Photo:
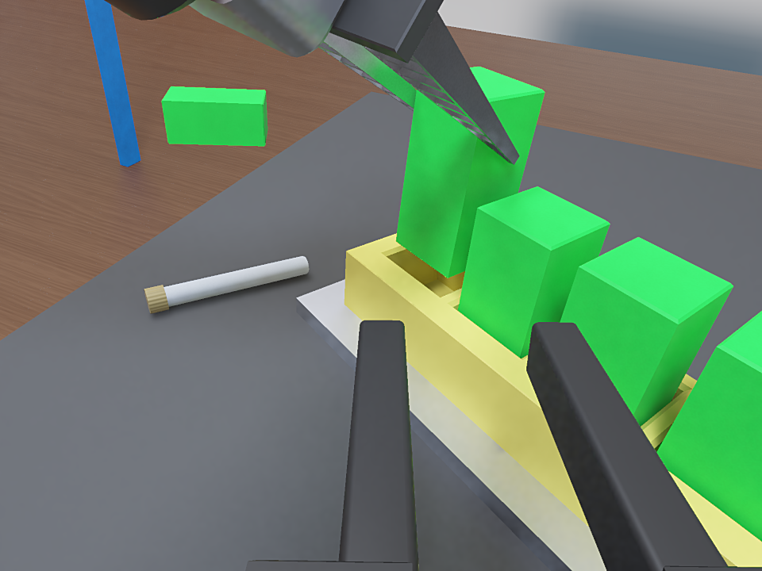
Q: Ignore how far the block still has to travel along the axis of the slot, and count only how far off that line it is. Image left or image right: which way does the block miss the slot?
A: Image right

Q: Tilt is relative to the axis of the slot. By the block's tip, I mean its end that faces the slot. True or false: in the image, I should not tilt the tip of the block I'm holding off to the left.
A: True

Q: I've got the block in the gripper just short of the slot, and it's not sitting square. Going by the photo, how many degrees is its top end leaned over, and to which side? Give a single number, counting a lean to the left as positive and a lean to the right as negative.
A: -2°
